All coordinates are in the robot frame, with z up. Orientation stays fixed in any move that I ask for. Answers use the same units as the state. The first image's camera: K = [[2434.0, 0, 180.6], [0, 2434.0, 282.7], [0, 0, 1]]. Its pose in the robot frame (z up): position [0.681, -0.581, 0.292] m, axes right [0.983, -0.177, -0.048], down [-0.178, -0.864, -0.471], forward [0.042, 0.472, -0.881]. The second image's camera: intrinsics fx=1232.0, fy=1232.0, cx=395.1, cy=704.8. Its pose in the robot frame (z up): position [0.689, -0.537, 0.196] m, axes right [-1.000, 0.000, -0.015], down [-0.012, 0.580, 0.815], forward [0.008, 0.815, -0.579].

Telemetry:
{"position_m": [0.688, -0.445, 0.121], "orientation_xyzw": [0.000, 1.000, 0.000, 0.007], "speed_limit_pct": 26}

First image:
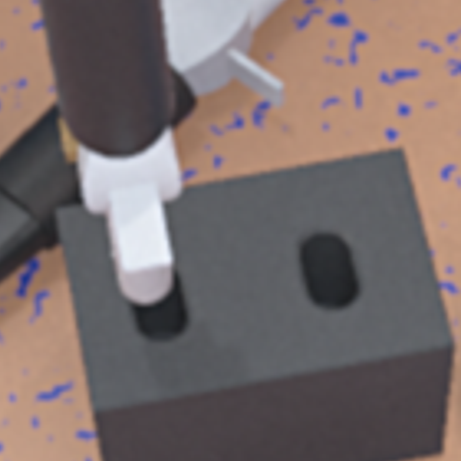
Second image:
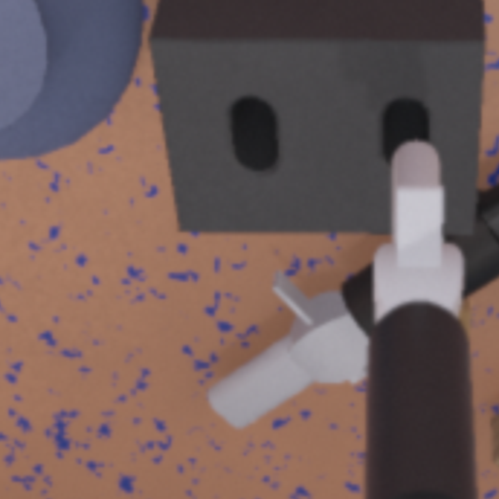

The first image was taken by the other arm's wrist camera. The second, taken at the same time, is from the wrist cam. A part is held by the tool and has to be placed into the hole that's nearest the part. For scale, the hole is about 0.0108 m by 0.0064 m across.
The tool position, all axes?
[0.688, -0.445, 0.121]
